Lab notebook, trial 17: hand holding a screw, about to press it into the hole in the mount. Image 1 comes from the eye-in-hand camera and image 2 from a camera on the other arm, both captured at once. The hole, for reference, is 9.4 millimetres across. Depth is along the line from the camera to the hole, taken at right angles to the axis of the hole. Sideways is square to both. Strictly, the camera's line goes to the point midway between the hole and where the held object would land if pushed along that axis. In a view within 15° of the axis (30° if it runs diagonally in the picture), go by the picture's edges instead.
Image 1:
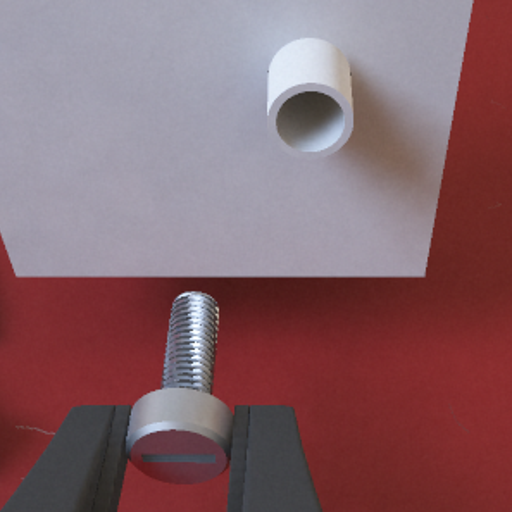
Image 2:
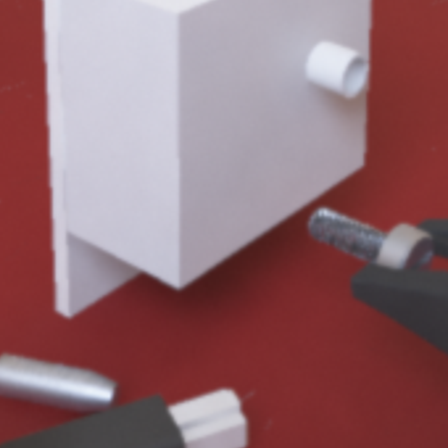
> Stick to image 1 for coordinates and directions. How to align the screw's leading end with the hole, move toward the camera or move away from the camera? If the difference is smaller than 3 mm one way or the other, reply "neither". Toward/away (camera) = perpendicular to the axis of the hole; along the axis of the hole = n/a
toward

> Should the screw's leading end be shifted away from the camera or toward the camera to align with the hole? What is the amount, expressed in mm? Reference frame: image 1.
toward, 33.7 mm

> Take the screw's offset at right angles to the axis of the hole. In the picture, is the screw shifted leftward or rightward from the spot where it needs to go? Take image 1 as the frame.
It's shifted leftward.

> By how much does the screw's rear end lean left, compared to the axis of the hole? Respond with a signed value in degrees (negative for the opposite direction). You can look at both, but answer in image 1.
1

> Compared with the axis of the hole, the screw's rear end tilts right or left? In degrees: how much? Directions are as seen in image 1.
left, 1°

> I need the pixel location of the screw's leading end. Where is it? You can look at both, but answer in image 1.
[195, 307]

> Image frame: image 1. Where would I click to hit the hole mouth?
[310, 122]

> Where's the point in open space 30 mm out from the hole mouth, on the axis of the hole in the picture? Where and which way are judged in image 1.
[314, 277]

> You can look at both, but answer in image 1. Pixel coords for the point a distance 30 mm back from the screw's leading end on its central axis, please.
[178, 458]

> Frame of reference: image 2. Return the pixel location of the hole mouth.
[355, 75]

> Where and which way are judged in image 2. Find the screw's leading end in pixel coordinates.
[318, 222]

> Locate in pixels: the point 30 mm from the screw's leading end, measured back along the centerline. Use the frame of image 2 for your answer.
[417, 264]

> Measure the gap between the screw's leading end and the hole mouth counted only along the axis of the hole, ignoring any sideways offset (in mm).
3.3 mm

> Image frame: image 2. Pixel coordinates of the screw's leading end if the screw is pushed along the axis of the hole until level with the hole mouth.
[307, 217]

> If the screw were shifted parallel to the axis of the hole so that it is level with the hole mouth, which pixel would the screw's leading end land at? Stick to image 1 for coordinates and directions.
[197, 293]

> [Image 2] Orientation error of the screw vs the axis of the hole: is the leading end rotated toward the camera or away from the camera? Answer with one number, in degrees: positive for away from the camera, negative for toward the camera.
1
